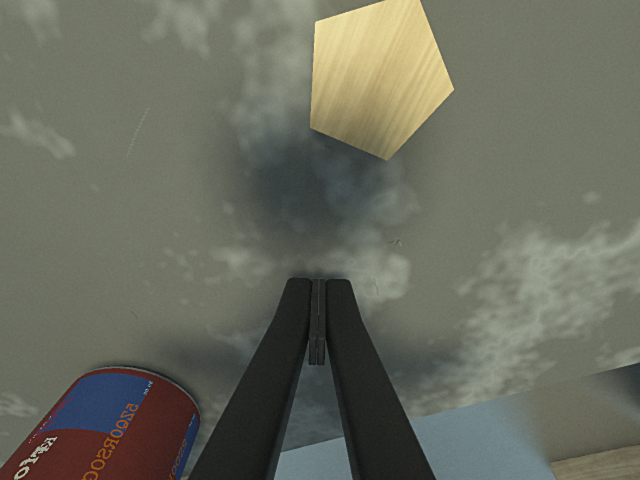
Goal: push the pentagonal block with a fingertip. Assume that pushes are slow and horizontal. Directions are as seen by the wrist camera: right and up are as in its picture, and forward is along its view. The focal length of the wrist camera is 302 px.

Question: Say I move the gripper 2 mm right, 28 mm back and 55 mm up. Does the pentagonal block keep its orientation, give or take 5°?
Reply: No
